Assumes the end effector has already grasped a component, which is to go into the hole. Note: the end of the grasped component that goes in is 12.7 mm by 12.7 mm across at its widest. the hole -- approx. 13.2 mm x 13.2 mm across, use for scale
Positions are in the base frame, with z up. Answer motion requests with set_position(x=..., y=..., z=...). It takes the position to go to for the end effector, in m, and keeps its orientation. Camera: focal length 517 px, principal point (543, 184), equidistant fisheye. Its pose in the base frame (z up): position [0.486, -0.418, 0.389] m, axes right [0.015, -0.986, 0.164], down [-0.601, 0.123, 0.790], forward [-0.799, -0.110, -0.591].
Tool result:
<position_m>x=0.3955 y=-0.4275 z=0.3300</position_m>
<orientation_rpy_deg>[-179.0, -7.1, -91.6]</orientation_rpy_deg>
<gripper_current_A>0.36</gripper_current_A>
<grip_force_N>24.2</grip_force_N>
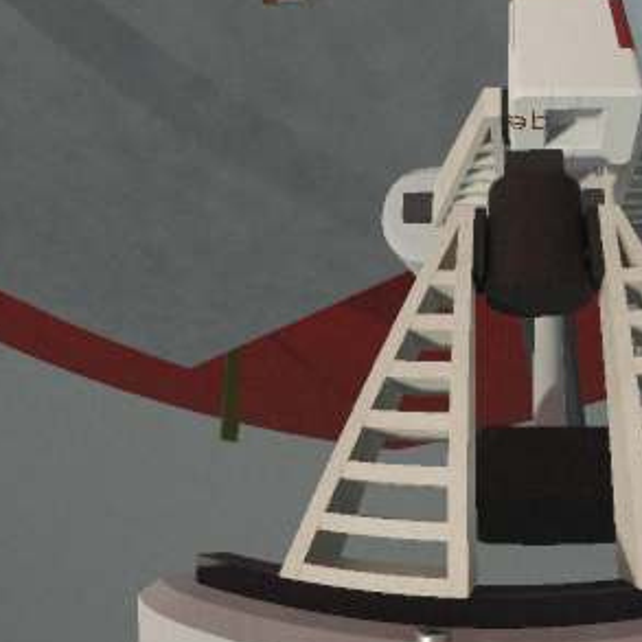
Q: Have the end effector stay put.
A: set_position(x=0.3955, y=-0.4275, z=0.3300)

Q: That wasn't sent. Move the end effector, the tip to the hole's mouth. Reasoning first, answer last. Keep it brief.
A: Now at x=0.3955 y=-0.4275 z=0.3300
Move by x=0.0003 y=-0.0113 z=-0.0094
x: 0.3955 + 0.0003 = 0.3958
y: -0.4275 - 0.0113 = -0.4388
z: 0.3300 - 0.0094 = 0.3206
Answer: set_position(x=0.3958, y=-0.4388, z=0.3206)
